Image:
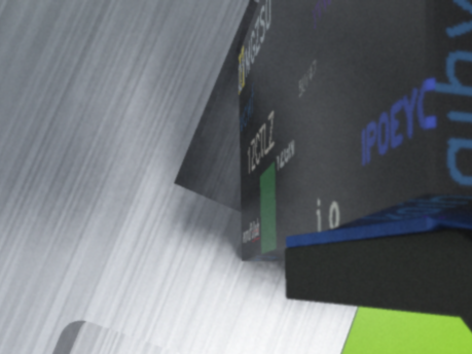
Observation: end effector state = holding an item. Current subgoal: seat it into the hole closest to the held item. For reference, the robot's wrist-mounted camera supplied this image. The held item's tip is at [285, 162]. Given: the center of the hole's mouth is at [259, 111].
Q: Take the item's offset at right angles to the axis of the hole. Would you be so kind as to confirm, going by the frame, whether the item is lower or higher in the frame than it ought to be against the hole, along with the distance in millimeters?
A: Lower, 10.3 mm

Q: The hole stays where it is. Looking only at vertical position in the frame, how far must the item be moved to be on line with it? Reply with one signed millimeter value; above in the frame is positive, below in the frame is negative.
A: +10.3 mm

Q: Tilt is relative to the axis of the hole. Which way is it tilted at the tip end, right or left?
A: left

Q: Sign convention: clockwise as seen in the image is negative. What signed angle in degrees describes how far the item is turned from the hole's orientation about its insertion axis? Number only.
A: 22

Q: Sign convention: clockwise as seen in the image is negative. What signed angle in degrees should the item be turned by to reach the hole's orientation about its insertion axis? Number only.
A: -22

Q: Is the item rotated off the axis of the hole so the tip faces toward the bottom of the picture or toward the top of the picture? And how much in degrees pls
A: Up, 1°

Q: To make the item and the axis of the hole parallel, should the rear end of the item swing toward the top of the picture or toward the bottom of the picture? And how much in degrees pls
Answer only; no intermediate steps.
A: Up, 1°

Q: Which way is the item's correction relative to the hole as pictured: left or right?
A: Left

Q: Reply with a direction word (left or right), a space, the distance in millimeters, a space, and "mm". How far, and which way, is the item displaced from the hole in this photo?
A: right 5.1 mm
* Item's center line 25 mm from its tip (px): [321, 128]
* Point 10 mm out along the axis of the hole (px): [267, 94]
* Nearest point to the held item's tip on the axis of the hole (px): [260, 109]
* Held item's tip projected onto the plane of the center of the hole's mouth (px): [284, 164]
